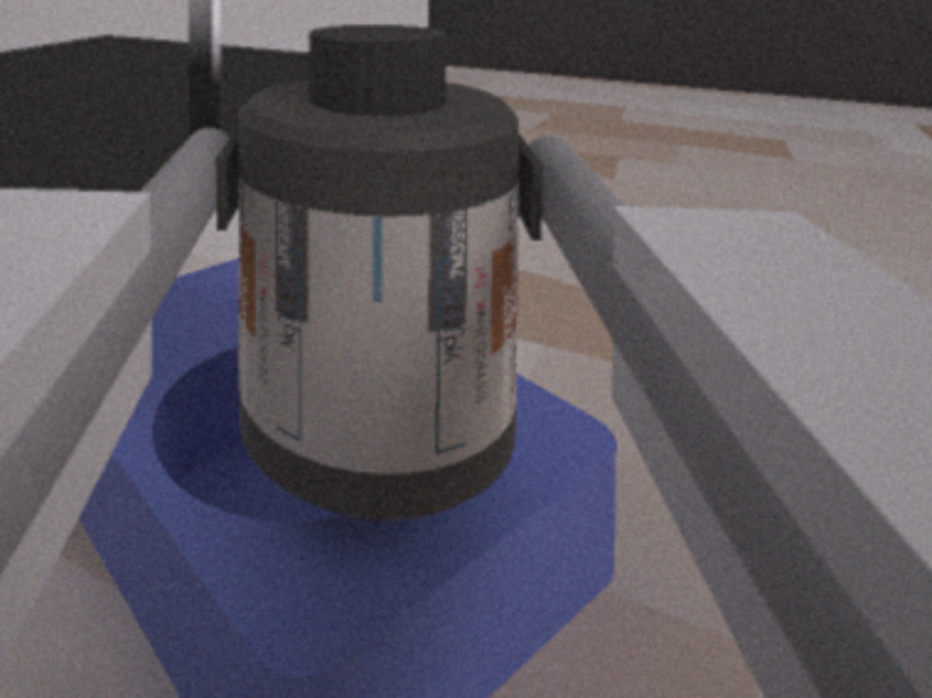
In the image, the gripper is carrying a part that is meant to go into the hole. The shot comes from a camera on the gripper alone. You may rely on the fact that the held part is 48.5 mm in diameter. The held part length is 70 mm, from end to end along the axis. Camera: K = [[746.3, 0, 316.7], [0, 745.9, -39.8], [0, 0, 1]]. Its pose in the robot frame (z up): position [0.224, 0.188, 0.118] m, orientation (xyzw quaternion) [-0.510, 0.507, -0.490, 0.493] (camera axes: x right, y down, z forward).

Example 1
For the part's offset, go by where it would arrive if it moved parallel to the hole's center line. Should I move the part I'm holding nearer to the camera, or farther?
I should move it farther.

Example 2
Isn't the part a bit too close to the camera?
Yes

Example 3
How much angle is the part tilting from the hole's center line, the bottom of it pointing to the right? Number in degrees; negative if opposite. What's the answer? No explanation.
0

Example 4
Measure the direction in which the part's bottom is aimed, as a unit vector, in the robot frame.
[0.00, 0.00, -1.00]

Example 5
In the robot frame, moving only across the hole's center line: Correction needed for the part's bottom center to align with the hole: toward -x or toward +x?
+x

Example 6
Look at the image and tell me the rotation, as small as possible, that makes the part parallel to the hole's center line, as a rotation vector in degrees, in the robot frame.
[0, 0, 0]

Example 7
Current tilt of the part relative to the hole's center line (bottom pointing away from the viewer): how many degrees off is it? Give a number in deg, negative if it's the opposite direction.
0

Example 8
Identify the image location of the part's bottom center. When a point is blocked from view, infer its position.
(375, 423)

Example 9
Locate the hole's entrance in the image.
(293, 412)

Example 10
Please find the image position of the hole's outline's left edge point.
(156, 411)

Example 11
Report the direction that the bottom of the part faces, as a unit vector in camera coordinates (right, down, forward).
[0.00, 1.00, 0.03]

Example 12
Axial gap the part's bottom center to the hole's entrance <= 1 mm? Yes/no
No

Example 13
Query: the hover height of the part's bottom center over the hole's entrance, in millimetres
6.4 mm

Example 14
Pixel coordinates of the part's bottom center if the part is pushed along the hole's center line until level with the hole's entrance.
(375, 458)

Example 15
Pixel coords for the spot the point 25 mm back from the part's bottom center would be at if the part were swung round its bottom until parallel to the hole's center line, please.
(376, 286)
